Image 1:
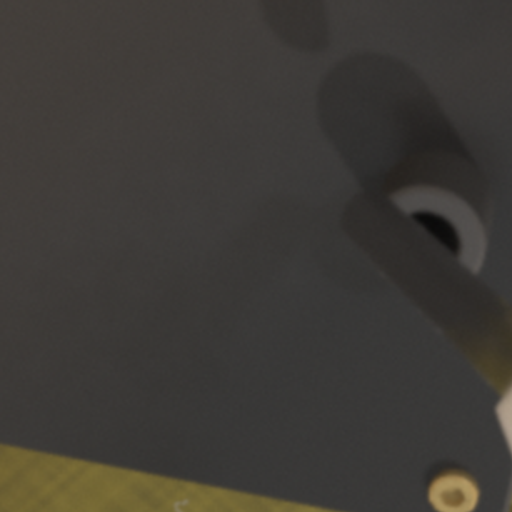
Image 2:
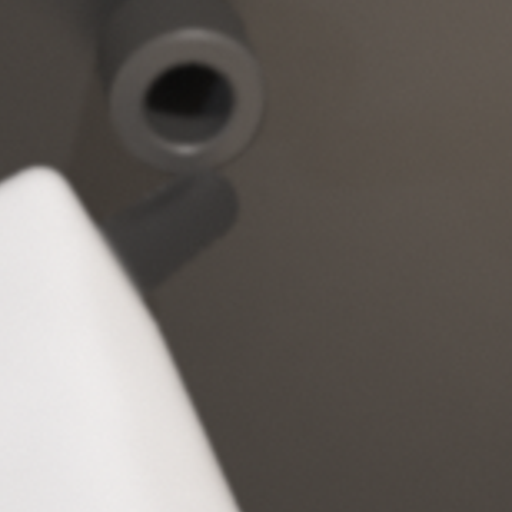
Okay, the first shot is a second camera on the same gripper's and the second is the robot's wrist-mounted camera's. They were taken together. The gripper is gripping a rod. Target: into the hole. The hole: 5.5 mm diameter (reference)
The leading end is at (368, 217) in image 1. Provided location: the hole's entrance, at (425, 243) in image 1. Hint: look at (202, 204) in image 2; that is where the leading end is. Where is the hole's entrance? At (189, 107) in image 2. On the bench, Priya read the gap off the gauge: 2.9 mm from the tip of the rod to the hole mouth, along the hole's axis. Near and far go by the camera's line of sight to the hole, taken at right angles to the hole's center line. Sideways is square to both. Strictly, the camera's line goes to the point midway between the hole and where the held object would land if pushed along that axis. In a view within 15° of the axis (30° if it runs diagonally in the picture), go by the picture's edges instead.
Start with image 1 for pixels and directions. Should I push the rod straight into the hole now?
No. Swing the rod's rear end 23 degrees left and 14 degrees away from the camera, pivoting on its leading end. Move the rod 5 mm right and 2 mm away from the camera. Then guide it straight in.
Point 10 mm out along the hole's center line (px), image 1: (408, 296)
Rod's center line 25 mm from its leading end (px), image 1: (482, 327)
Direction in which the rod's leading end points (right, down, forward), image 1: [-0.45, -0.37, 0.81]
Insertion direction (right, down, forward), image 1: [0.00, -0.47, 0.88]
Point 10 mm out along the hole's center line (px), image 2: (211, 175)
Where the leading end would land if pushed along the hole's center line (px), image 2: (196, 183)
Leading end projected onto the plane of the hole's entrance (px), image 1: (373, 203)
